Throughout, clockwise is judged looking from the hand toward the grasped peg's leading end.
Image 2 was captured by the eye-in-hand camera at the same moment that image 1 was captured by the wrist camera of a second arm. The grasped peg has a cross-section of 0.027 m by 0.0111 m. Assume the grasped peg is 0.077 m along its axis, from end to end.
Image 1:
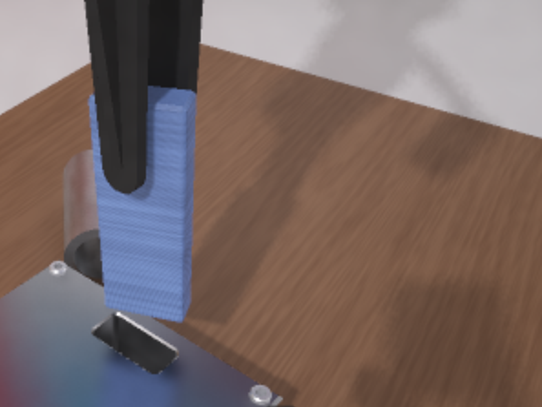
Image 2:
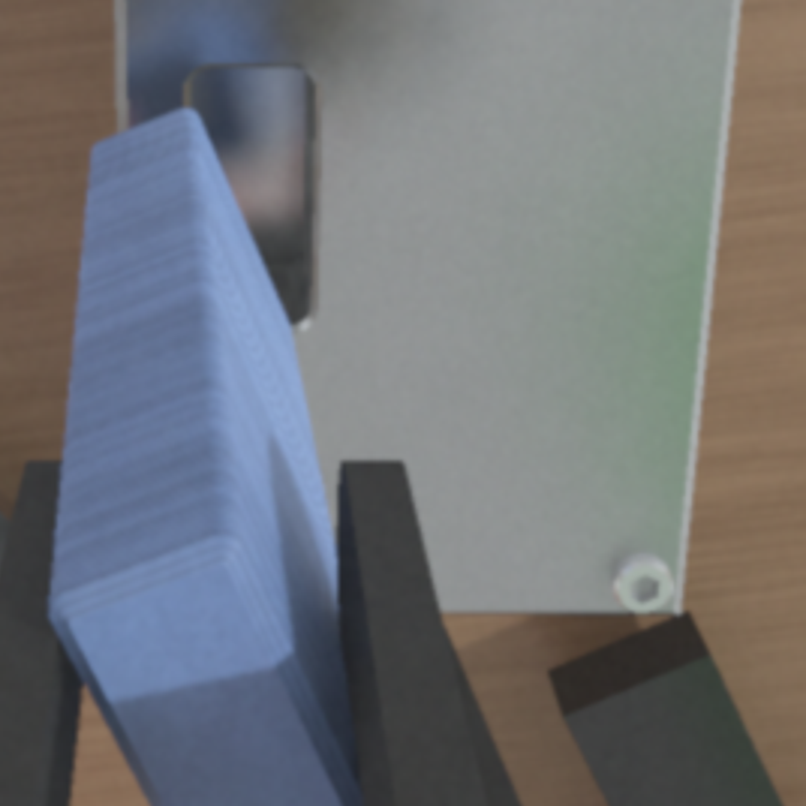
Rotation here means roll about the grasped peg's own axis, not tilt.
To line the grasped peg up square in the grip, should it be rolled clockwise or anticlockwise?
Clockwise

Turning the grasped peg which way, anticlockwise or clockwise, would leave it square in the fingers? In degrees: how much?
Clockwise, 22 deg
